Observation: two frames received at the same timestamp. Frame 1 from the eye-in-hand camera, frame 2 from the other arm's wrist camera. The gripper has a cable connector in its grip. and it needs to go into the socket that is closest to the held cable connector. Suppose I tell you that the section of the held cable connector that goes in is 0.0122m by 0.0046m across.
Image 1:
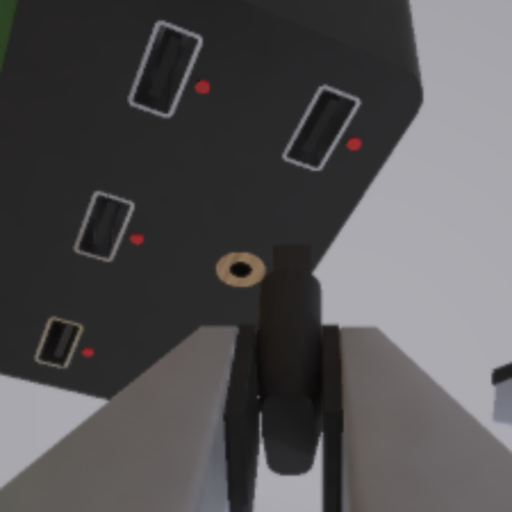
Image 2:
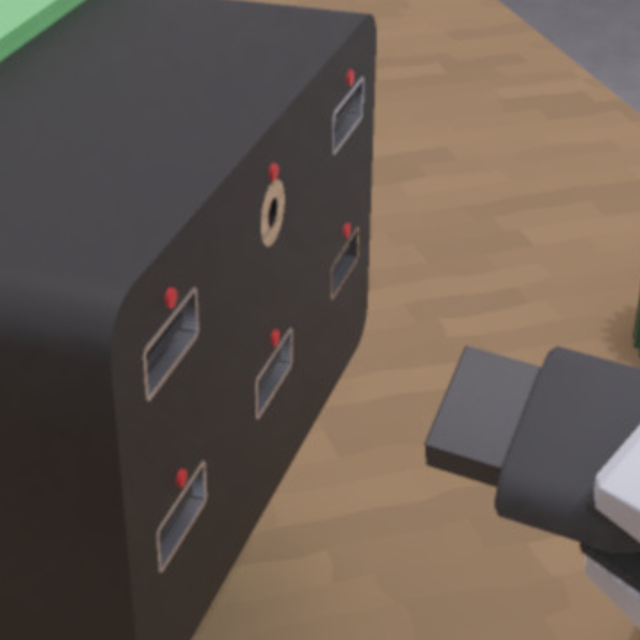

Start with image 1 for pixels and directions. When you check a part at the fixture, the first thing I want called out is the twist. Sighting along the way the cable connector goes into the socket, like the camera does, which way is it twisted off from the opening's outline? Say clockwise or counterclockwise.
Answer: counterclockwise
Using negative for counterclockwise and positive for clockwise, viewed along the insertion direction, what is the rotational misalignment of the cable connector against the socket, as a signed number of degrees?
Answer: -25°
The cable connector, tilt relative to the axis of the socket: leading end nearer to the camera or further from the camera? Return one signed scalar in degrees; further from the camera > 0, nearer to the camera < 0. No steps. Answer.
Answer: 6
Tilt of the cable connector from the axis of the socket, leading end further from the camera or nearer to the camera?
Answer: further
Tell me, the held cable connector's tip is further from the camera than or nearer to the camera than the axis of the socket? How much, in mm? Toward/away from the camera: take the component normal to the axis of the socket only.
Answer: further, 1.2 mm
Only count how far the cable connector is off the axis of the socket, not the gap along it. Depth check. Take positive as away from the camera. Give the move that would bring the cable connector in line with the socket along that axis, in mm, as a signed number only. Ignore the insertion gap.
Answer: -1.2
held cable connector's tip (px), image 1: (293, 281)
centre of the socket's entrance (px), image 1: (320, 129)
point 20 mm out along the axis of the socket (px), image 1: (325, 226)
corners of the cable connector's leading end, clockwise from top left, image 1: (273, 243), (310, 243), (311, 316), (276, 316)
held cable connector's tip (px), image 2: (444, 404)
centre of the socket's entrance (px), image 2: (172, 342)
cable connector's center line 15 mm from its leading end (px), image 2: (589, 448)
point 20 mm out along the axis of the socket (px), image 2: (354, 377)
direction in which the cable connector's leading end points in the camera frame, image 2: [-0.91, -0.28, 0.32]
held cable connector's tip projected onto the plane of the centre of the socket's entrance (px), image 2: (184, 354)
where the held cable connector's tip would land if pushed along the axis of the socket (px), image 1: (290, 137)
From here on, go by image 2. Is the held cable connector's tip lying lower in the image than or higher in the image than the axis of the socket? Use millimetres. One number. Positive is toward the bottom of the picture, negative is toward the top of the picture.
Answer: 1.0
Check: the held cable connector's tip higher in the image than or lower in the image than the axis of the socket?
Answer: lower
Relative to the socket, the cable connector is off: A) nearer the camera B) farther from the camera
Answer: B
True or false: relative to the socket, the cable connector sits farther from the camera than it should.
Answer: True
